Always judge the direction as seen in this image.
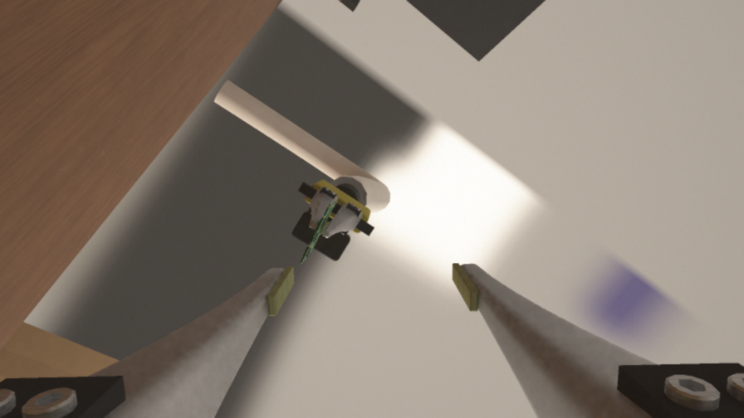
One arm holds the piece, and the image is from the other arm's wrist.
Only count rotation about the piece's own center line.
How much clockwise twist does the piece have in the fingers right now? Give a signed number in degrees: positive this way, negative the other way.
-6
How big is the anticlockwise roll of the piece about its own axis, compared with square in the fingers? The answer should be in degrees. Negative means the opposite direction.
6
